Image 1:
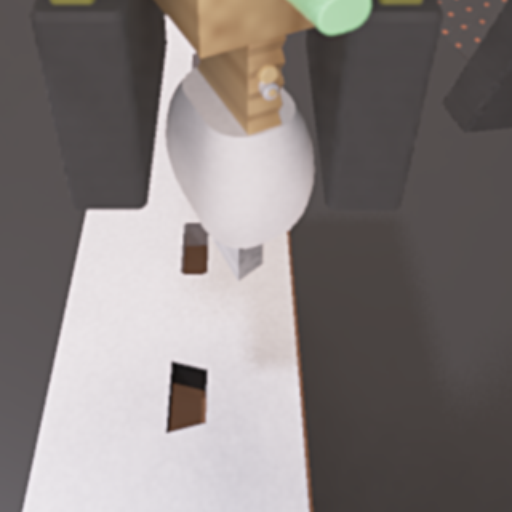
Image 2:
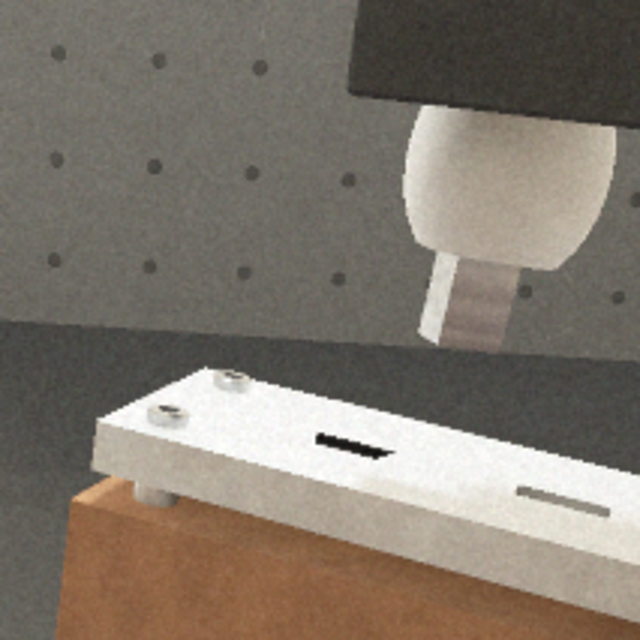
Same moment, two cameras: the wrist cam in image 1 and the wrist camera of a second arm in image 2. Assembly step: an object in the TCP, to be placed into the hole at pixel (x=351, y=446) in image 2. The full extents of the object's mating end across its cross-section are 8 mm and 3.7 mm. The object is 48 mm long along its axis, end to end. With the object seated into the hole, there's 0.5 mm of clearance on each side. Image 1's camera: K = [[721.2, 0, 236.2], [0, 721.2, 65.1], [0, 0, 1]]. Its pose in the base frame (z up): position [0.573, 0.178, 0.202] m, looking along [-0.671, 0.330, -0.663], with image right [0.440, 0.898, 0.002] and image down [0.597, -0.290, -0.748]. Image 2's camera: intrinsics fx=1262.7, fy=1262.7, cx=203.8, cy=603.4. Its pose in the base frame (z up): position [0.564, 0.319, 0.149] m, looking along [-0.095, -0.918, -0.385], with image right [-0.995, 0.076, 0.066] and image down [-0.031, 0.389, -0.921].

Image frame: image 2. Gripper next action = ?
Twist the object 26° clockwise, as seen from its back end. Shift the object 8.7 mm left and 7.7 mm to the far side. Then guide it straight in.
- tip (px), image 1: (237, 253)
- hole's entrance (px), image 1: (187, 395)
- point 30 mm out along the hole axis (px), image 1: (175, 229)
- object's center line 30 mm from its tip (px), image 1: (237, 47)
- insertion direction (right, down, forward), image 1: [0.00, 0.81, 0.59]
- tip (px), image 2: (462, 344)
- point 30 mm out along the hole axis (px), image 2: (412, 151)
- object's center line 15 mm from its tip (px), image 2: (503, 182)
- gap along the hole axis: 14.2 mm
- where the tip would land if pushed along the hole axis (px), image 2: (429, 484)
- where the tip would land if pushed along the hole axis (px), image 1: (237, 323)
